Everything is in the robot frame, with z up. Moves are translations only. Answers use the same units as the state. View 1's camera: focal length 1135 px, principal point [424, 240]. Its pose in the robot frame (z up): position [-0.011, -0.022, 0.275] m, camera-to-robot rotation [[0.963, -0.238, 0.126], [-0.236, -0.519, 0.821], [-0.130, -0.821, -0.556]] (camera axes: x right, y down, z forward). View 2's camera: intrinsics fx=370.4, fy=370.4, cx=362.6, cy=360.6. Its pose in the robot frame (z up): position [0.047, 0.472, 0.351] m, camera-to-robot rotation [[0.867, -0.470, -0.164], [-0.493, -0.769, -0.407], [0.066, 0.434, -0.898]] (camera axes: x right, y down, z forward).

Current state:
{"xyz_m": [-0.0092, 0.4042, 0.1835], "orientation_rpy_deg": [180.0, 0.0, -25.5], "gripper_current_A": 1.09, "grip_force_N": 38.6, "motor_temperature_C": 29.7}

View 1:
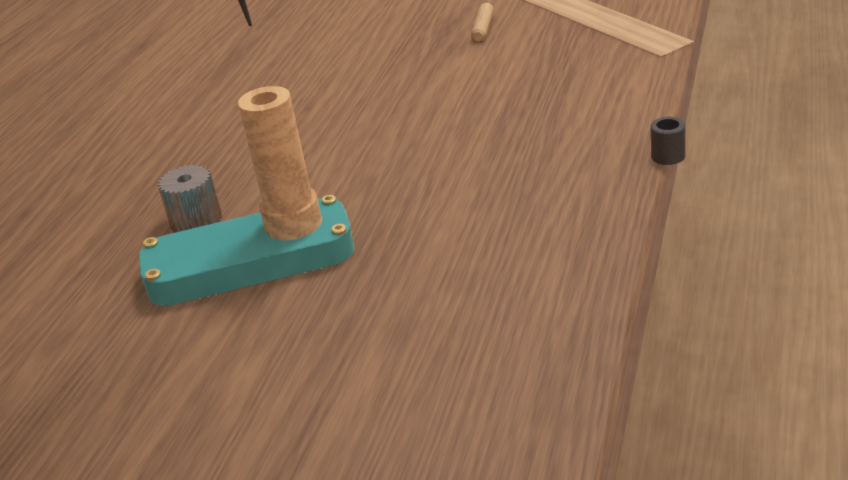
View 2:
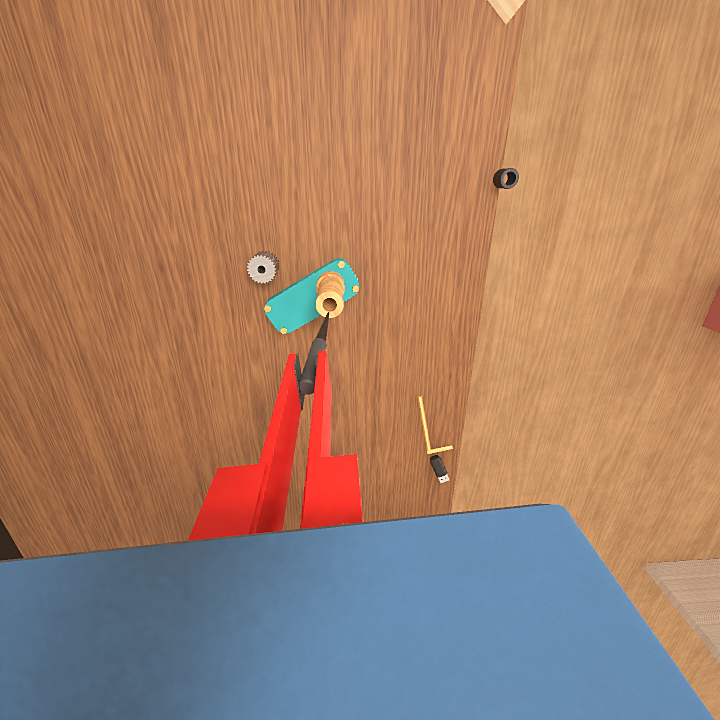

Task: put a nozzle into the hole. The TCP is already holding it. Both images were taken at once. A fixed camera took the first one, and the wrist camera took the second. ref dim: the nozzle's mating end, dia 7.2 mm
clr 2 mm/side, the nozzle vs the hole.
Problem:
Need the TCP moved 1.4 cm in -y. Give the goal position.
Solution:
[-0.0092, 0.3902, 0.1835]
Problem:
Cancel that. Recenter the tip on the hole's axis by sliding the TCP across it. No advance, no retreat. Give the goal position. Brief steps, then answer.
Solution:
Now at [-0.0092, 0.4042, 0.1835]
Move by [-0.0015, -0.0031, 0.0000]
x: -0.0092 - 0.0015 = -0.0107
y: 0.4042 - 0.0031 = 0.4011
z: 0.1835 + 0.0000 = 0.1835
Answer: [-0.0107, 0.4011, 0.1835]
